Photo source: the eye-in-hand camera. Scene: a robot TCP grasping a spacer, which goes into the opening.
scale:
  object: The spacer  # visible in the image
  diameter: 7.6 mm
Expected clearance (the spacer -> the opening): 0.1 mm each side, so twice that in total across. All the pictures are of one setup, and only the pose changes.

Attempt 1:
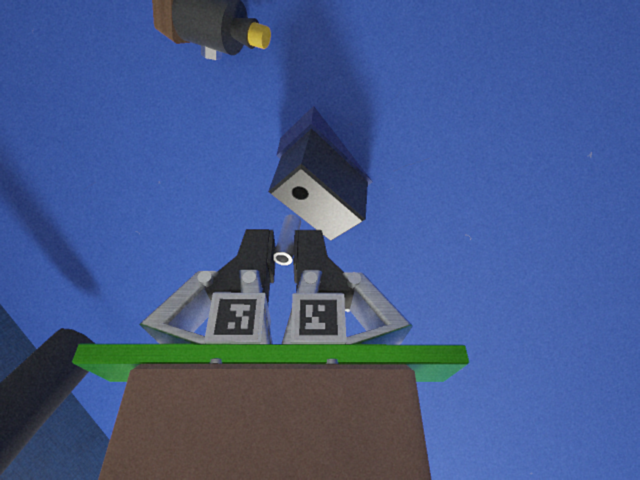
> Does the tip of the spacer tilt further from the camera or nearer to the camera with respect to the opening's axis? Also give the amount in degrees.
0°
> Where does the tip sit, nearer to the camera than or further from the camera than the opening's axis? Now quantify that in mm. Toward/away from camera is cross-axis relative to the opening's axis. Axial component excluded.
0.1 mm further
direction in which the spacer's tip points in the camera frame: [0.13, -0.72, 0.68]

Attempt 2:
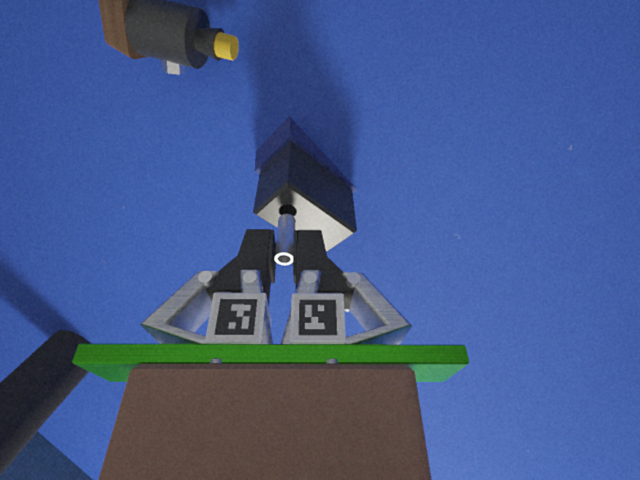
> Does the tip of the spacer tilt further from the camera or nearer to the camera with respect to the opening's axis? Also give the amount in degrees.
0°
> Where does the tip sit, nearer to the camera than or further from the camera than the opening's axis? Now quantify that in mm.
0.0 mm
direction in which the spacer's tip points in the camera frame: [-0.01, -0.73, 0.68]

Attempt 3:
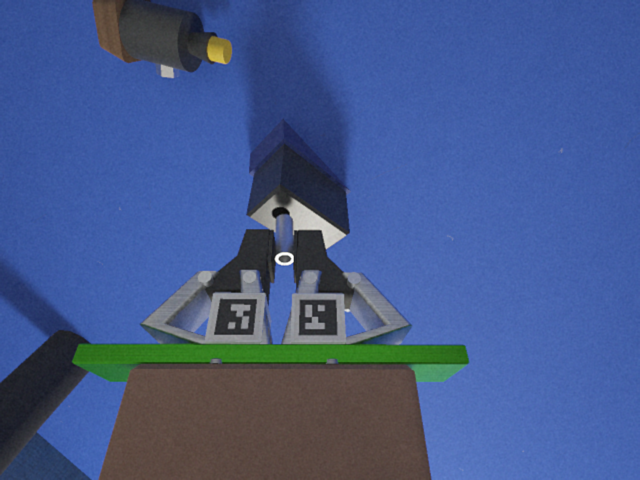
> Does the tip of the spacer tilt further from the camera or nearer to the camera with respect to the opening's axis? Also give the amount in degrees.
1° further
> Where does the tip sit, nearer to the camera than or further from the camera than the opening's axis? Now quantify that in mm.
1.7 mm nearer
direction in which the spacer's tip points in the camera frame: [-0.08, -0.73, 0.68]
